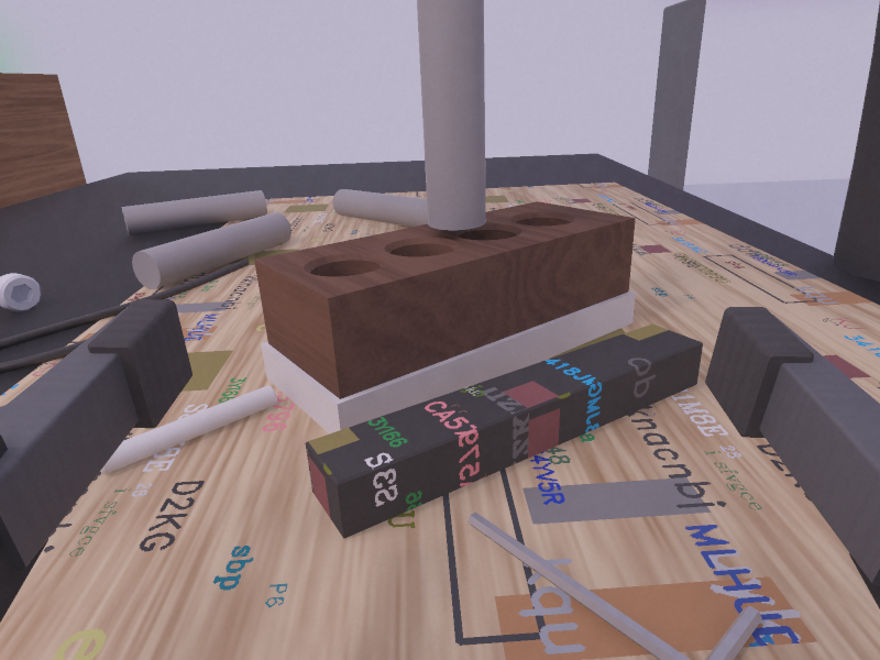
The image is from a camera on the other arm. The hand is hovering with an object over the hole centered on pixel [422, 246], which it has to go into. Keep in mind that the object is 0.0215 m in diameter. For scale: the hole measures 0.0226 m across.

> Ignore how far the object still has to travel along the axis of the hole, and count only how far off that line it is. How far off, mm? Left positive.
-13 mm

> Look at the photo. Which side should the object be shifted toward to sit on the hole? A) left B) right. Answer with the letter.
A

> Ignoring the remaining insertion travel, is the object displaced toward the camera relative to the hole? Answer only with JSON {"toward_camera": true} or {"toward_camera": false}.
{"toward_camera": false}

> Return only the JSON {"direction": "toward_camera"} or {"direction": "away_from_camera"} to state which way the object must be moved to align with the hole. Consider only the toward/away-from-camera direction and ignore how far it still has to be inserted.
{"direction": "toward_camera"}

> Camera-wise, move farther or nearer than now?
Nearer
